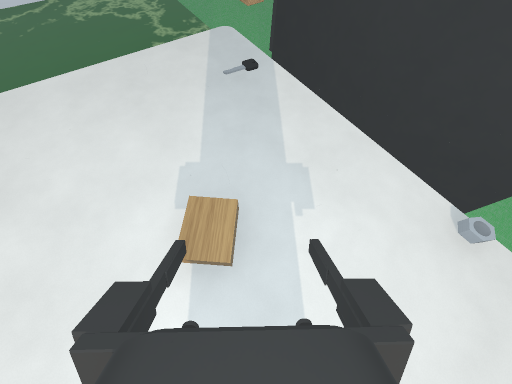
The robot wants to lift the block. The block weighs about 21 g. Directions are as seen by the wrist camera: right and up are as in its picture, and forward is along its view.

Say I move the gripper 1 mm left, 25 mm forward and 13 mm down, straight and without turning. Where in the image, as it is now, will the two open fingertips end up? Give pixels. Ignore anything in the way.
[195, 253] and [299, 252]

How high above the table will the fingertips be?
-2 mm

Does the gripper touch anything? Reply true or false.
true
